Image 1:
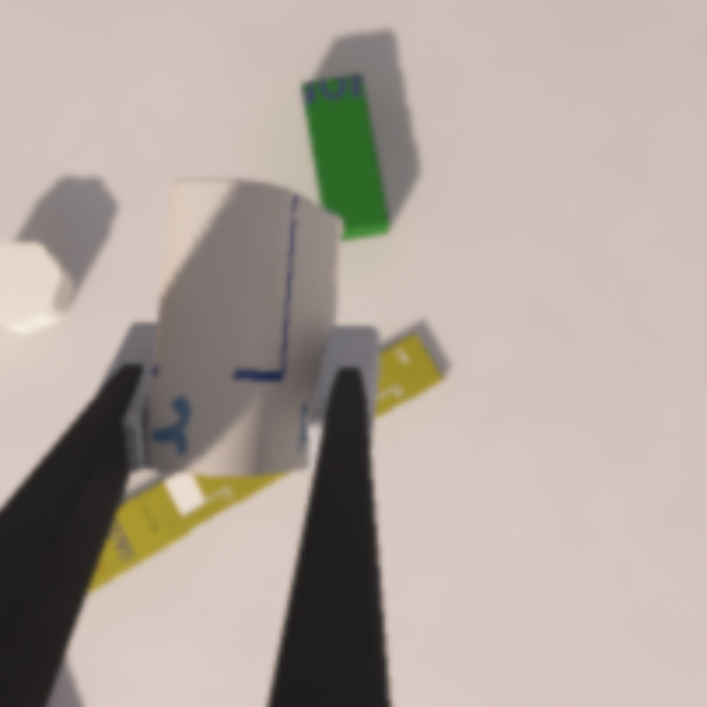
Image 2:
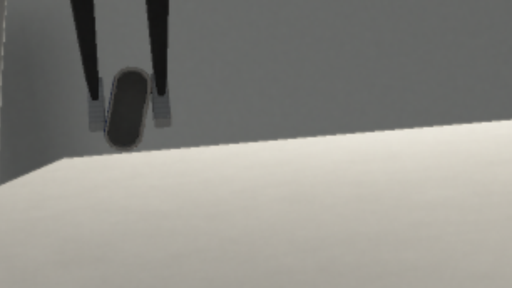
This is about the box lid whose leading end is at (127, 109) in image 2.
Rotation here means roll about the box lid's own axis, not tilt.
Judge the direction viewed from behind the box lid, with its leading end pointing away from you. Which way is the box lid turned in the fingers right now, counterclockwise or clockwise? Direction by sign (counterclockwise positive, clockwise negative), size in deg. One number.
14

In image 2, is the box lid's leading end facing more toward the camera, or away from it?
Toward

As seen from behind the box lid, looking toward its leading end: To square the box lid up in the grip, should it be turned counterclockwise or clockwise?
Clockwise

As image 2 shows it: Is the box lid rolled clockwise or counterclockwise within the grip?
Clockwise

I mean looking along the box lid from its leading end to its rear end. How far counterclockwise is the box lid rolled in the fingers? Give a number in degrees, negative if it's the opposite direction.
-14
